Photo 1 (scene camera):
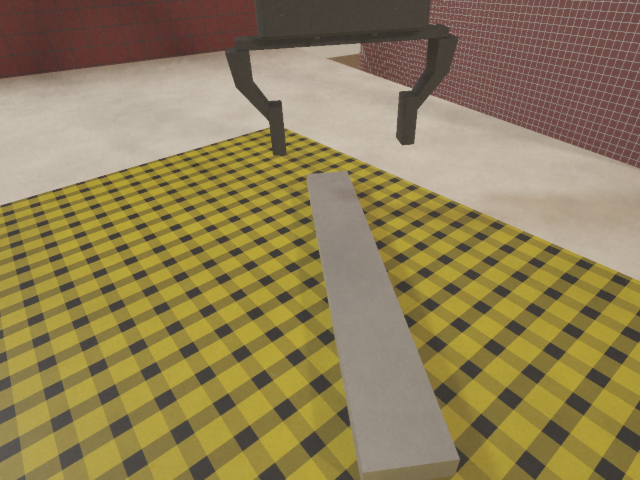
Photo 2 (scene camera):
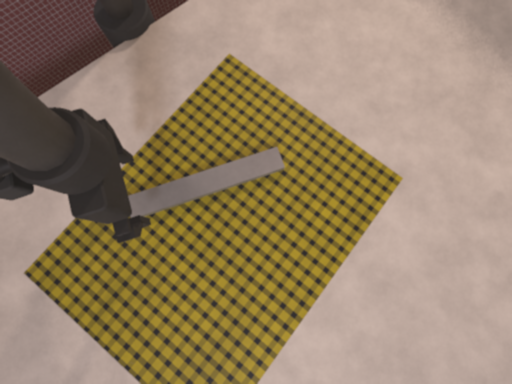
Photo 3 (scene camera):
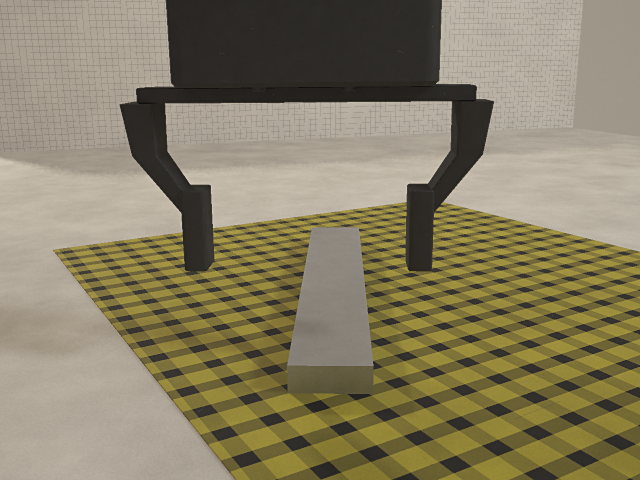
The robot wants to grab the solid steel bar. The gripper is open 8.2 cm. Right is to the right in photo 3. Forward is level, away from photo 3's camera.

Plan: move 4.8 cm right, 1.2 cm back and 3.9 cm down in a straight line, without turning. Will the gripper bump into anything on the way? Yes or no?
Yes
